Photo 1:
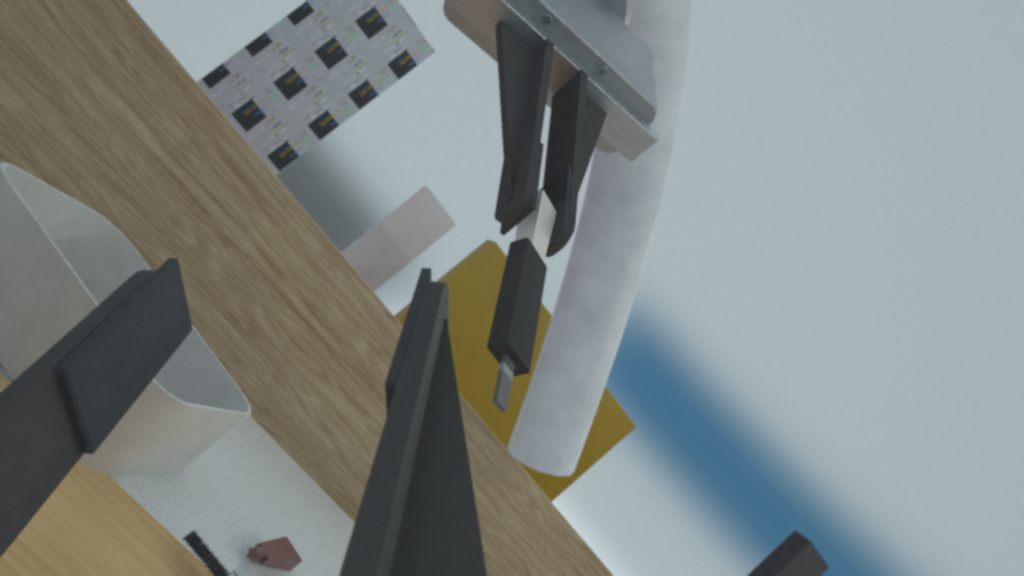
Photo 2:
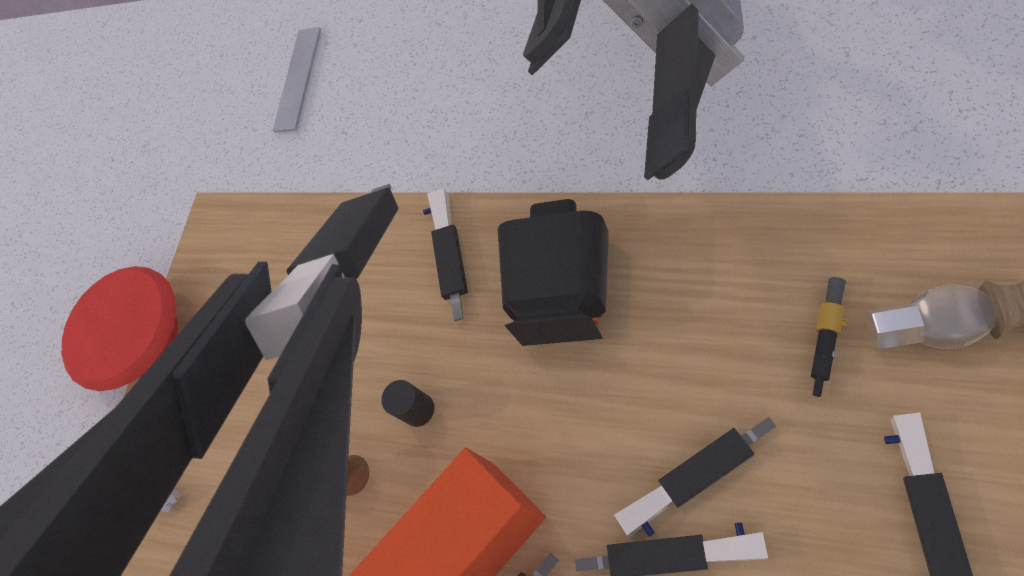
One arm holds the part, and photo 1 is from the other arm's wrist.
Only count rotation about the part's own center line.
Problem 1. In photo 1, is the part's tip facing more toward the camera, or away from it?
toward
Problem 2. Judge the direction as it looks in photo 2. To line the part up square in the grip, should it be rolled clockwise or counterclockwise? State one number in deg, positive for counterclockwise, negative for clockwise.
-21.0
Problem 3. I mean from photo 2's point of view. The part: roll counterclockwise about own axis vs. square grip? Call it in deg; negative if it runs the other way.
21.0
